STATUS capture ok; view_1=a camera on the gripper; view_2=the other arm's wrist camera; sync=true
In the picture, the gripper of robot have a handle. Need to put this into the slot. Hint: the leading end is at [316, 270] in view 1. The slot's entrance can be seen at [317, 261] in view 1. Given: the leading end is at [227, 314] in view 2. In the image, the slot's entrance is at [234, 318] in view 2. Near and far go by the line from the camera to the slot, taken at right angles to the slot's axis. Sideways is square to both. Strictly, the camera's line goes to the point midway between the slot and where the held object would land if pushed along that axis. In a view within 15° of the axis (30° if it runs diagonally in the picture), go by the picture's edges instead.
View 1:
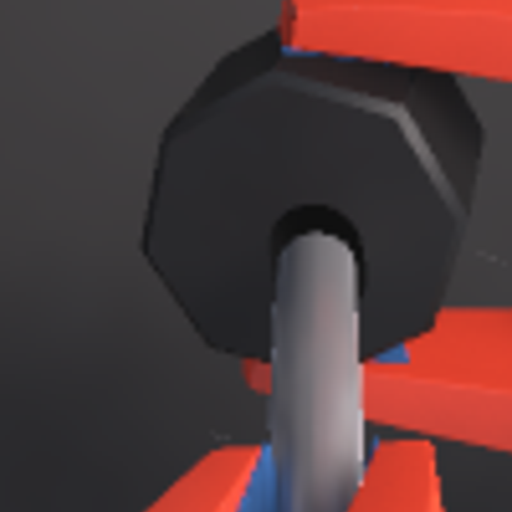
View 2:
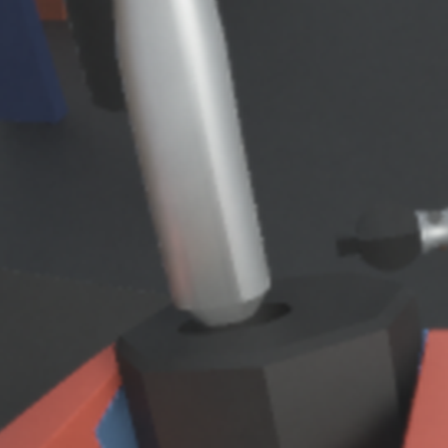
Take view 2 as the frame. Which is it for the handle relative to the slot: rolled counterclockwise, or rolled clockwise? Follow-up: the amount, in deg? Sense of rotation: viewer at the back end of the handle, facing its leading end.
Clockwise, 8 deg
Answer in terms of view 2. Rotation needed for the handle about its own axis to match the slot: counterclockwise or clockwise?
Counterclockwise
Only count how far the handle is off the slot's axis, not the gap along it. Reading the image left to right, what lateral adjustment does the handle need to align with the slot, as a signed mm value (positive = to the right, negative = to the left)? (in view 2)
+1 mm
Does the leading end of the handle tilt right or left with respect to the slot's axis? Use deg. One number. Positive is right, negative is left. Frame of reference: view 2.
3
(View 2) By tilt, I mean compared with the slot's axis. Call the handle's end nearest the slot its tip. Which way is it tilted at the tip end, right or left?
right
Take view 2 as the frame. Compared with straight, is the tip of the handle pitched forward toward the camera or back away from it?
The tip is pitched back away from the camera.
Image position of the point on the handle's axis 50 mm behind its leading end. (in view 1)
[316, 462]
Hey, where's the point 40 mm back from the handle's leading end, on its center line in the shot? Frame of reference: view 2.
[174, 68]
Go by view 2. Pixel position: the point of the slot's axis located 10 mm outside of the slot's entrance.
[223, 257]
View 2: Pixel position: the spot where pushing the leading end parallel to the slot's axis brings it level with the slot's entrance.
[228, 319]
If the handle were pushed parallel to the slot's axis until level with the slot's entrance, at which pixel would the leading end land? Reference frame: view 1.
[317, 268]
